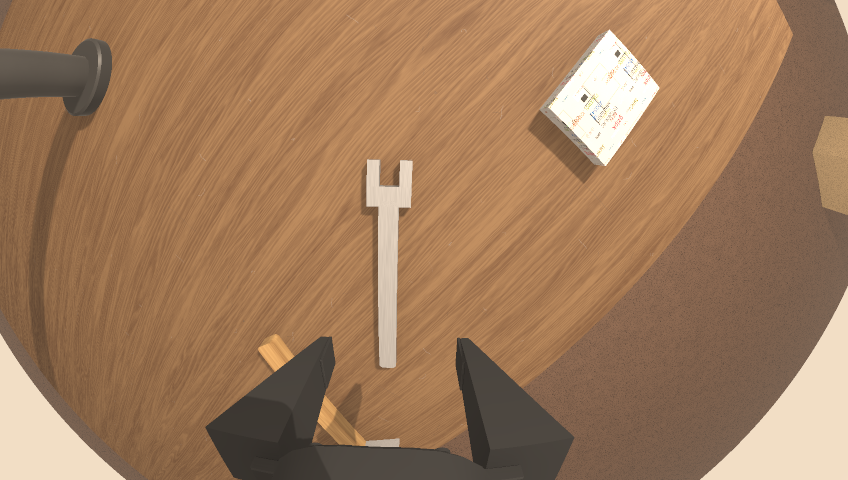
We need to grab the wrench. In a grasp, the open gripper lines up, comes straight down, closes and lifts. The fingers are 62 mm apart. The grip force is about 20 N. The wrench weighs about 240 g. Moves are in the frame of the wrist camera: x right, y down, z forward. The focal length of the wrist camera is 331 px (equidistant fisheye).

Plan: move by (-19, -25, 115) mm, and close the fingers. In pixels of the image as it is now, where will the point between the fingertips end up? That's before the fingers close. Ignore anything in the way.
(383, 277)

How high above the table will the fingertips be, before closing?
5 mm

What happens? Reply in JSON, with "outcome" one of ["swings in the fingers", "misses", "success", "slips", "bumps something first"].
{"outcome": "success"}

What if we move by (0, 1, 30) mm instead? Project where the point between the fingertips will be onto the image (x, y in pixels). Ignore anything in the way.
(398, 337)

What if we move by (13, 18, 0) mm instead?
(420, 384)

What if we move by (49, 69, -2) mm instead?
(483, 461)

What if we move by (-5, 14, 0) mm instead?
(384, 377)

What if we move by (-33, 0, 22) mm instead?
(340, 337)

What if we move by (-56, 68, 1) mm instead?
(304, 449)

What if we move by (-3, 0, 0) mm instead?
(387, 351)
